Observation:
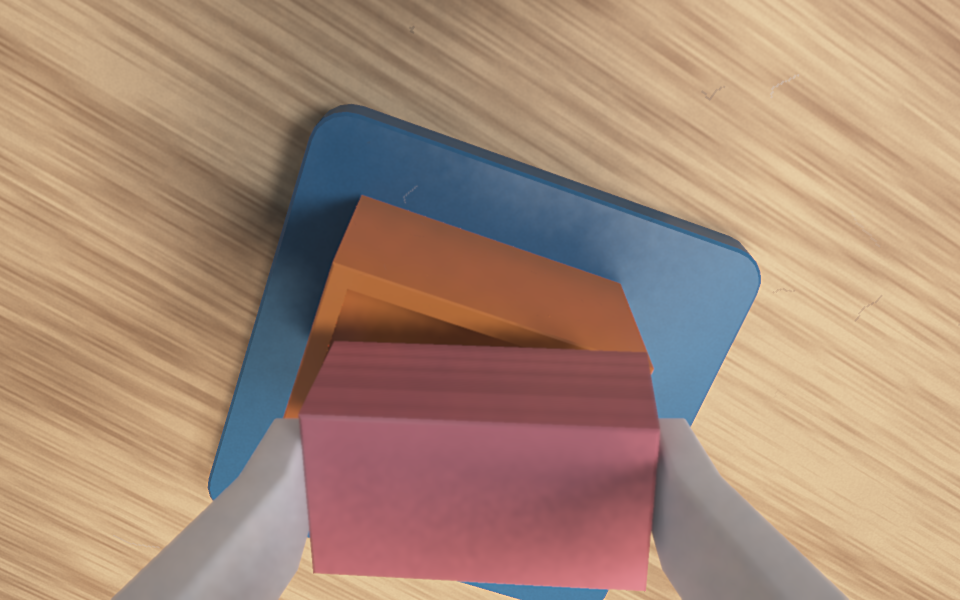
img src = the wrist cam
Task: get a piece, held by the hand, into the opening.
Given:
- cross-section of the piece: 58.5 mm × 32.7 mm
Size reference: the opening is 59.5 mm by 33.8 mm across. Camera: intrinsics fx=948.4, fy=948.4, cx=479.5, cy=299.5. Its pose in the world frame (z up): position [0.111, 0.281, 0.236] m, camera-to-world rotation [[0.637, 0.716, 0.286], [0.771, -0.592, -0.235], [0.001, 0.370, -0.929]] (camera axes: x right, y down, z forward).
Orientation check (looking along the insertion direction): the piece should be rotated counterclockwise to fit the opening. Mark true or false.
False

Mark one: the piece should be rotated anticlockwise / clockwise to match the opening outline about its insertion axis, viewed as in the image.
clockwise

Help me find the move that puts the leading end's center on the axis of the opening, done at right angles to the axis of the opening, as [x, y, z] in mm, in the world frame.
[-1.2, -6.0, 0.0]

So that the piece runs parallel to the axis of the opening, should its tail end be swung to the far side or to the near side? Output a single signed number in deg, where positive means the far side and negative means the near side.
-2.5

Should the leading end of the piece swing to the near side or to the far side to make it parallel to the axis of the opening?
far side

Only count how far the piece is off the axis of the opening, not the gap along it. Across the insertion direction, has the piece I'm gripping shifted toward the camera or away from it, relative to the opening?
It has shifted toward the camera.

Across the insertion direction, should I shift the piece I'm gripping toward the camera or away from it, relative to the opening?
I should shift it away from the camera.

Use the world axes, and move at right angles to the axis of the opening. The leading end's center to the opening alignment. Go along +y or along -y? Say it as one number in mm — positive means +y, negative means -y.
-6.0

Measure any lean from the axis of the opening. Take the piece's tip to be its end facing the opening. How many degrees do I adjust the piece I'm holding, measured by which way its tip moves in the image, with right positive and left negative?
-4.7°

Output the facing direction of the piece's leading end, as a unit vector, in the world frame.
[0.02, 0.09, -1.00]

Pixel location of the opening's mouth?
(461, 406)

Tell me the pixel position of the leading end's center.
(488, 420)

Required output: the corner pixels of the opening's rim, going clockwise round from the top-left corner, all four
(347, 288), (626, 380), (565, 512), (300, 431)

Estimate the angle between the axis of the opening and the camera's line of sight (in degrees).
28.1°

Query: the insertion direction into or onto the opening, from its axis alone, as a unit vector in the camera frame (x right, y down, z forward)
[0.00, -0.37, 0.93]

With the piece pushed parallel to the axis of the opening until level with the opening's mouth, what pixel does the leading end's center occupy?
(488, 393)
